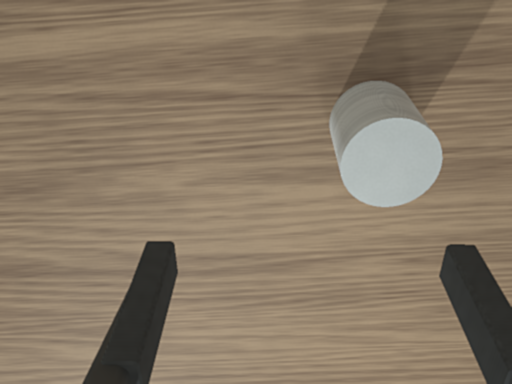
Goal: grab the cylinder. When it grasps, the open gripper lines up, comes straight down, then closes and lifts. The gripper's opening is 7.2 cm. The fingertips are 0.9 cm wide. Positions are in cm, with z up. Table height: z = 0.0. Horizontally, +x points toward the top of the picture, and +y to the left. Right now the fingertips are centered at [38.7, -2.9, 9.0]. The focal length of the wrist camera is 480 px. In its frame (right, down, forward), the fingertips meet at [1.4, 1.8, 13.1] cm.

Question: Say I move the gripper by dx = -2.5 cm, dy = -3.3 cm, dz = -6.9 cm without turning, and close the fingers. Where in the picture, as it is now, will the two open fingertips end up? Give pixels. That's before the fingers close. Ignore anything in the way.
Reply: [287, 201] and [460, 203]

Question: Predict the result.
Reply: The fingers miss it, and close on air.

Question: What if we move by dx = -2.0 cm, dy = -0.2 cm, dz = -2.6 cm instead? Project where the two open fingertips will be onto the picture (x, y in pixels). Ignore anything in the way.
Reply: [200, 256] and [412, 258]

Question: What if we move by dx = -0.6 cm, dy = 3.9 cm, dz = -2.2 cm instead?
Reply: [68, 226] and [292, 229]
